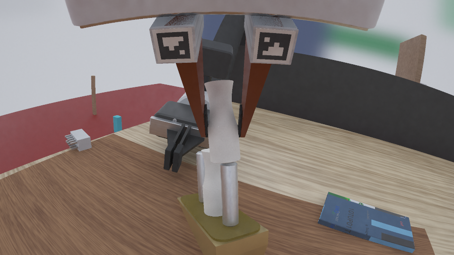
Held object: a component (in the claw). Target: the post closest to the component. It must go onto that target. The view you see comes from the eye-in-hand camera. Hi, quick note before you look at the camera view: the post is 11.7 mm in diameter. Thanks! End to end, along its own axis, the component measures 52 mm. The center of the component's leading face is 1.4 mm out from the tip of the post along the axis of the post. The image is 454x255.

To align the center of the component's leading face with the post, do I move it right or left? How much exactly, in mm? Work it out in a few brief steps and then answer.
Leading end at (225, 160), post at (228, 161)
Gap along the axis ≈ 1.4 mm
Pushed straight on, it lands at (225, 162)
Its miss has a component of 3.1 px left
Scale that way ≈ 1.49 px/mm
Offset = 3.1 / 1.49 = 2.1 mm
Answer: Right, 2.1 mm

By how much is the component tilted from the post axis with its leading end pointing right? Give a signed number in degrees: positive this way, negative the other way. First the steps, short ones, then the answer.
Leading end at (225, 160)
50 mm back along its center line: (219, 85)
If it were straight, that would be at (223, 85)
The difference has a component of 4.2 px left
At about 1.51 px/mm, that's 4.2 / 1.51 = 2.8 mm
Its back end leans asin(2.8 / 50) = 3° that way, so its leading end points right
Answer: +3

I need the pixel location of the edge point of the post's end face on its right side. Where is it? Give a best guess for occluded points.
(235, 161)

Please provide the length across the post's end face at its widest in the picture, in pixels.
13 px

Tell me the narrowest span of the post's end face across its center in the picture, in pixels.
3 px

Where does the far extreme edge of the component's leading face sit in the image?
(225, 157)

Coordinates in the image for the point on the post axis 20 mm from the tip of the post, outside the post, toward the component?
(227, 132)

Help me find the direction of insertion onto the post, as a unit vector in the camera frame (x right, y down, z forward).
[0.03, 1.00, 0.06]

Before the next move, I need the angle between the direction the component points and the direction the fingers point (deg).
48 degrees

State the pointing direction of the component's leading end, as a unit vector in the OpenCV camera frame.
[0.09, 0.99, 0.06]
